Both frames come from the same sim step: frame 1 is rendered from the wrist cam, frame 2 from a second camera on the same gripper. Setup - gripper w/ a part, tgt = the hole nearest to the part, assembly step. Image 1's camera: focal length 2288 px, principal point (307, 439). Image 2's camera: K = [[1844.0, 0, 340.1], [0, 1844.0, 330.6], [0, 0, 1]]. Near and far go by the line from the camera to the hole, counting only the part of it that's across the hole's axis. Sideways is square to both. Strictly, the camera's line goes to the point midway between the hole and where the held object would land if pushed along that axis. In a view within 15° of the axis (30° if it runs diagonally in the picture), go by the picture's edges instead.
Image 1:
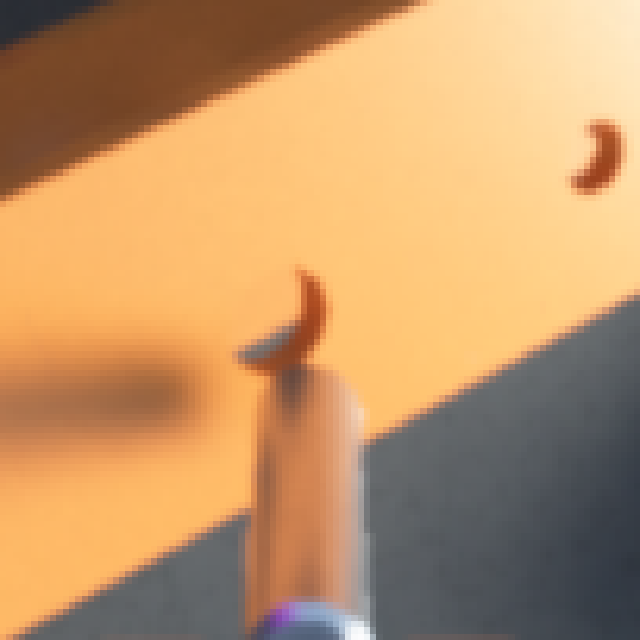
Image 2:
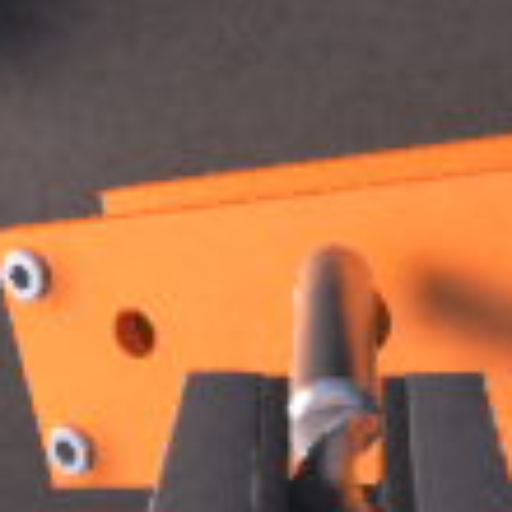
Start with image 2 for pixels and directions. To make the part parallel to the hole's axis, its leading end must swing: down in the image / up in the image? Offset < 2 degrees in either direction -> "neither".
down

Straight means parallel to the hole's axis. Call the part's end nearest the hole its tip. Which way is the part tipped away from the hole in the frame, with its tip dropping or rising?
rising

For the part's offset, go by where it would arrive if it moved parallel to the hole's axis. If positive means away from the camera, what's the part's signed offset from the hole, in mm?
-3 mm

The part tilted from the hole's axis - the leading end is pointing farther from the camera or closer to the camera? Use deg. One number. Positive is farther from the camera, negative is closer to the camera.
+27.4

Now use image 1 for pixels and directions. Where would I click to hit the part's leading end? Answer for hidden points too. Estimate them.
(307, 408)

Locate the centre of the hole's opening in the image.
(279, 322)

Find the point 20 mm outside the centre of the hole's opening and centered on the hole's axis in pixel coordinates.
(419, 408)

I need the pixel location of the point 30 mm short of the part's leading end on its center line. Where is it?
(307, 587)

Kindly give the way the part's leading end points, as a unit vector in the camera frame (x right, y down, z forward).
[0.00, -0.42, 0.91]

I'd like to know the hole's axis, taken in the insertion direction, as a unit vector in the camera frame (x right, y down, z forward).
[-0.53, -0.36, 0.77]

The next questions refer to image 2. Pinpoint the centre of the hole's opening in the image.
(355, 317)

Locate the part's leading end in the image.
(335, 278)

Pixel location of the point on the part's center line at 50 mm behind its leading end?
(334, 469)

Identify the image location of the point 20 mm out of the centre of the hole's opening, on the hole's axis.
(255, 371)

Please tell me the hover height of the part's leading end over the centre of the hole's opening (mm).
4 mm

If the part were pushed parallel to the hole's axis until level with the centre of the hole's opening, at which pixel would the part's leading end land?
(356, 267)

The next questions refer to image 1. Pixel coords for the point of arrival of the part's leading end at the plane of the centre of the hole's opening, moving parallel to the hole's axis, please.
(278, 389)

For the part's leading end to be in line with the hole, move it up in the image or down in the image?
up
